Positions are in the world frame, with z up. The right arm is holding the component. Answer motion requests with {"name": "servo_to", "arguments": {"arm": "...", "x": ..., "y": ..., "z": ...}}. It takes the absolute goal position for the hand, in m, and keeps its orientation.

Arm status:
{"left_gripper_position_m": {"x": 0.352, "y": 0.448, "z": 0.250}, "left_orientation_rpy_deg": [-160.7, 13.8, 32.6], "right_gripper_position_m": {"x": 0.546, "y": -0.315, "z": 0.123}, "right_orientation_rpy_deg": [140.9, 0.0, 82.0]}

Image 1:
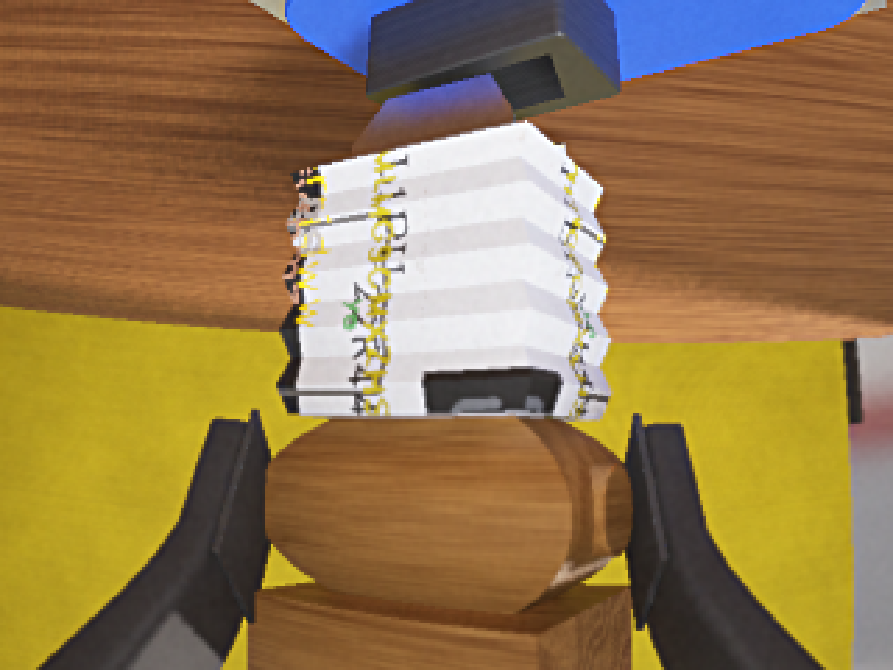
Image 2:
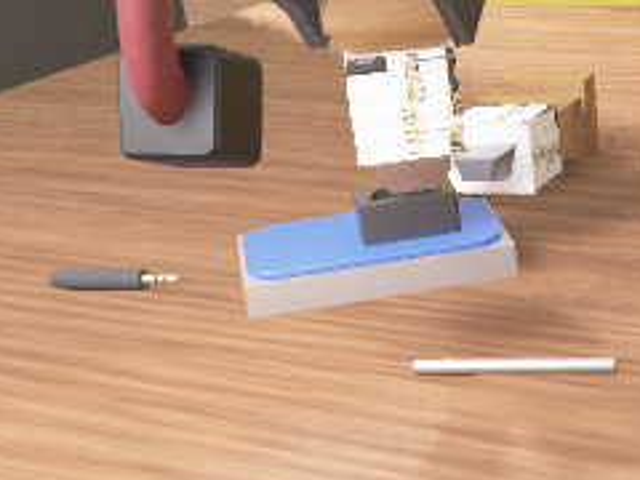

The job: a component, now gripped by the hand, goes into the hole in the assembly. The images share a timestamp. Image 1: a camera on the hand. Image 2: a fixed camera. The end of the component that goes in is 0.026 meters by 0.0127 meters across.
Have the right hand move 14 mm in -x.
{"name": "servo_to", "arguments": {"arm": "right", "x": 0.532, "y": -0.315, "z": 0.123}}
